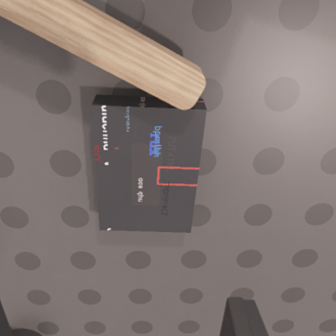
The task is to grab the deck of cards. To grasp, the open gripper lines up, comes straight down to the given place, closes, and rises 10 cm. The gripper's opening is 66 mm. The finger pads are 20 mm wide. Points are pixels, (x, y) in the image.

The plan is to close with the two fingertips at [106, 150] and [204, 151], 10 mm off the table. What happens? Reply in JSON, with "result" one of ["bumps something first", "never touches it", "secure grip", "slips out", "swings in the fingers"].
{"result": "bumps something first"}
